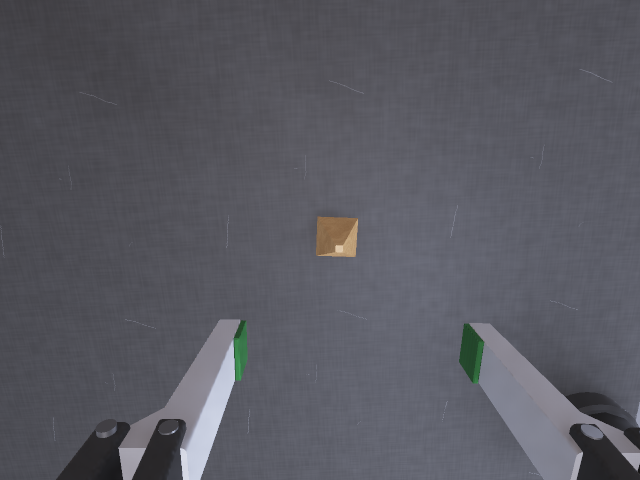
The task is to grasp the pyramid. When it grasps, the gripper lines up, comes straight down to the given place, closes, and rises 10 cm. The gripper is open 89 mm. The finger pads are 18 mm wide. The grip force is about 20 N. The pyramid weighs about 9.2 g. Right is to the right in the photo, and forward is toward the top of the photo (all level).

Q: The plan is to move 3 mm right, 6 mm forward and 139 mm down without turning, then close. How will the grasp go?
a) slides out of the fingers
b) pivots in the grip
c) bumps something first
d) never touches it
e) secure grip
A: e
